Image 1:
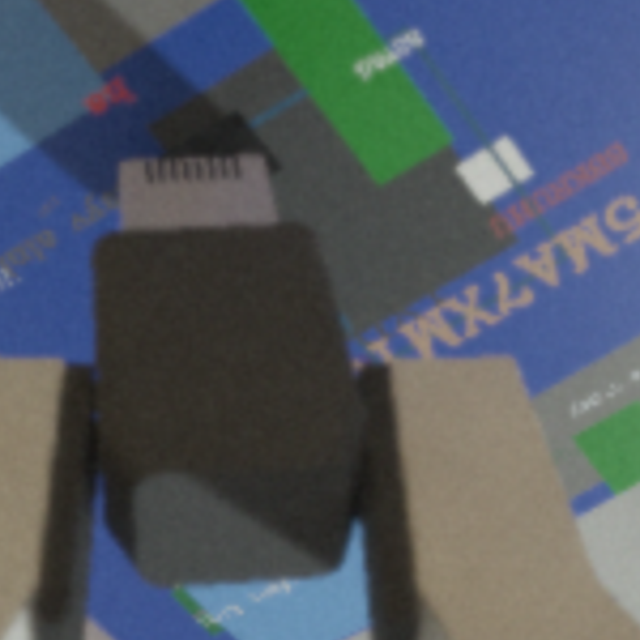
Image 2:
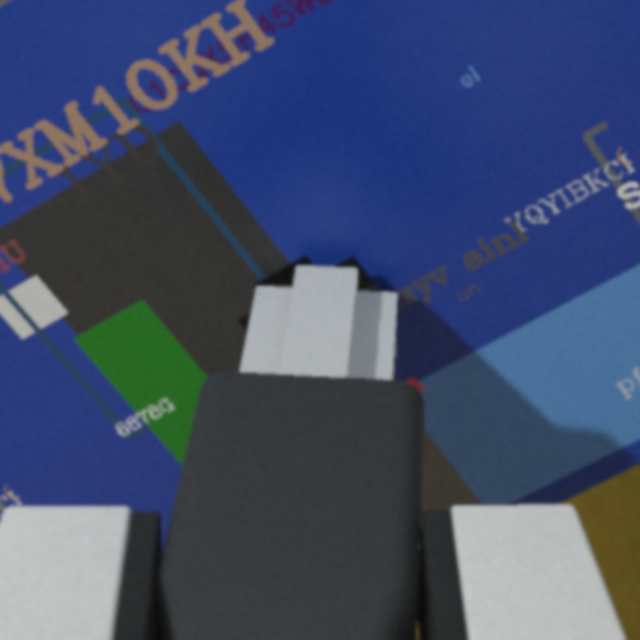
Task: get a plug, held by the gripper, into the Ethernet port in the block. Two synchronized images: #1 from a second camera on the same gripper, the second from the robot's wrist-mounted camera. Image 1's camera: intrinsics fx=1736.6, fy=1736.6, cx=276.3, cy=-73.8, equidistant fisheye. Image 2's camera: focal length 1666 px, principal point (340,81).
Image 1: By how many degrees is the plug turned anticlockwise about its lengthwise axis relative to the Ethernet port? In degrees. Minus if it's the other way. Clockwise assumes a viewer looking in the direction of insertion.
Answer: -34
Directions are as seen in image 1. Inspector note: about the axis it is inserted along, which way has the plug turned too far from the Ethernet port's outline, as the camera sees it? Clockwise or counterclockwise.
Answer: clockwise
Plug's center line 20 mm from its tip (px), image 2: (306,479)
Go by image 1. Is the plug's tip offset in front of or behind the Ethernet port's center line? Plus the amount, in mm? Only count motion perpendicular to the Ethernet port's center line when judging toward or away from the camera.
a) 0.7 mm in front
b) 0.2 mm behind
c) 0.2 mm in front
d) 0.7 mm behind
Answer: d
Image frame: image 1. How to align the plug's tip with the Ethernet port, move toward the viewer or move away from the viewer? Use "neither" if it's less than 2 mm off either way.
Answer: neither
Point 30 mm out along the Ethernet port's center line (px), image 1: (214,399)
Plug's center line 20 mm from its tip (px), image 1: (211,329)
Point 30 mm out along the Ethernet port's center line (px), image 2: (303,559)
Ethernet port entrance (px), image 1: (200,175)
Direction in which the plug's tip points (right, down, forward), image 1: [-0.12, -0.35, 0.93]
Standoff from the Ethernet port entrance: 1.6 mm
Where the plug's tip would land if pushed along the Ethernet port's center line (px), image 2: (327,310)
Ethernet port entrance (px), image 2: (317,317)
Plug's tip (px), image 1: (191,192)
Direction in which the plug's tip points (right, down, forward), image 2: [0.07, -0.45, 0.89]
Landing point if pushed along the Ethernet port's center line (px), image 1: (190,182)
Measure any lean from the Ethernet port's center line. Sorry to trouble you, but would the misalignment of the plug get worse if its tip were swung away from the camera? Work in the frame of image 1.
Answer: Yes
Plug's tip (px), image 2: (326,320)
